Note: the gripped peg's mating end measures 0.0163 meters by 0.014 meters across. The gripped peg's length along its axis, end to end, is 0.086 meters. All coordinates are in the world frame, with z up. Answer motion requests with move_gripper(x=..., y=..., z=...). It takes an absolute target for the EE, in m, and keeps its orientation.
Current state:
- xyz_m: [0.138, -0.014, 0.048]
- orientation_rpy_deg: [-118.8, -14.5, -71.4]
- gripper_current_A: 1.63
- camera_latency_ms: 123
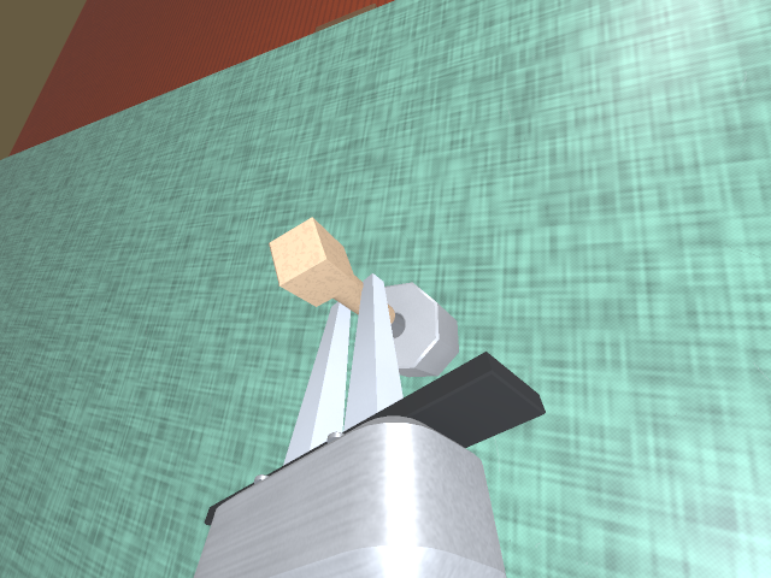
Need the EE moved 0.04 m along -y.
move_gripper(x=0.138, y=-0.054, z=0.048)
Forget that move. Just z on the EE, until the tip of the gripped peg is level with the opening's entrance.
move_gripper(x=0.138, y=-0.014, z=0.040)
